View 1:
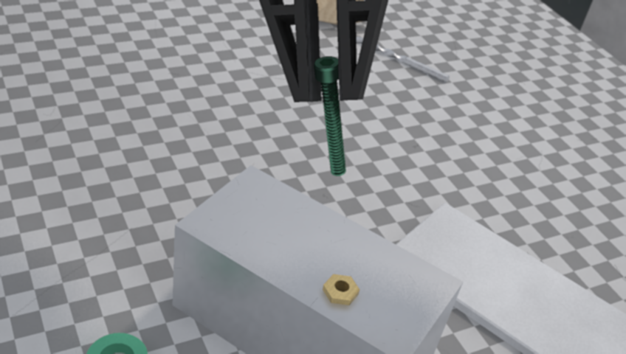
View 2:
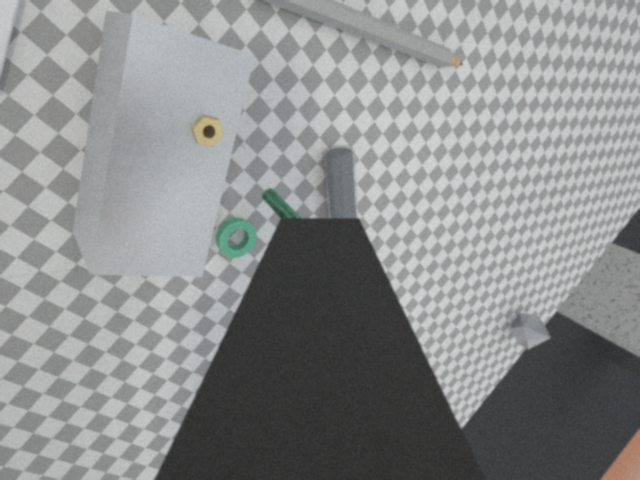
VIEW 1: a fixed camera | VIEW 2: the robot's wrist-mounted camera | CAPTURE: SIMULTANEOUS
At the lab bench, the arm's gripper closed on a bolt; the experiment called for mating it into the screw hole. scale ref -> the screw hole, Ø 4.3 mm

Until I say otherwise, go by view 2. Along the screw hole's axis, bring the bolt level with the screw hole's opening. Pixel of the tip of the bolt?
[212, 155]
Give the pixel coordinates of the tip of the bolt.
[267, 193]
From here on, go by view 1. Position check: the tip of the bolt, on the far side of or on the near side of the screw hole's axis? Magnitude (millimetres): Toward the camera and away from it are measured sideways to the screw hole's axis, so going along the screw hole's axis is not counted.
far side, 0.2 mm
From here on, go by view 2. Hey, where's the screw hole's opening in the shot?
[209, 131]
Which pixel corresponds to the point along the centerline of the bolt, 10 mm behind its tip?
[287, 214]
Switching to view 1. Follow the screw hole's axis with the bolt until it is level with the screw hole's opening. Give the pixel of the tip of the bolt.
[315, 279]
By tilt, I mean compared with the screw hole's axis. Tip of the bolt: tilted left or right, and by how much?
Right by 14°
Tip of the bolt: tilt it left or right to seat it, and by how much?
Left by 14°
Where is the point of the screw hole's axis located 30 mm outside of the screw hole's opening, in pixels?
[361, 209]
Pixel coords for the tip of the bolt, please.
[338, 171]
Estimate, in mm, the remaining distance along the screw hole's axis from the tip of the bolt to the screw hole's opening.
40.2 mm
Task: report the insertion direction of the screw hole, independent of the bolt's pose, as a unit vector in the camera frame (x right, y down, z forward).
[-0.14, 0.75, 0.64]
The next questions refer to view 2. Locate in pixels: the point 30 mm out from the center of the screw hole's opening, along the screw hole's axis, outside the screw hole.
[248, 155]
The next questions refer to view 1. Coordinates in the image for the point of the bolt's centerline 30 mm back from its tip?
[327, 68]
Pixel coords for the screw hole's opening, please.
[342, 286]
